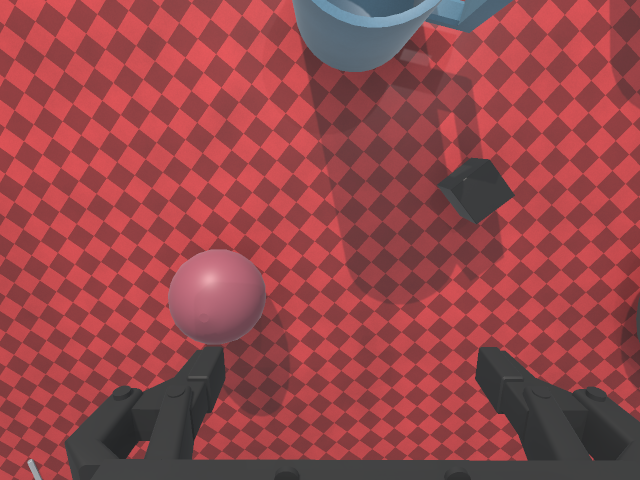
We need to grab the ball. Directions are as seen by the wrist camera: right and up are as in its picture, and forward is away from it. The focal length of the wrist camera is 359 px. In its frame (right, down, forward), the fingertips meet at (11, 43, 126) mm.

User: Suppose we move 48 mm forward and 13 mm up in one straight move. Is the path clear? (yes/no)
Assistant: yes
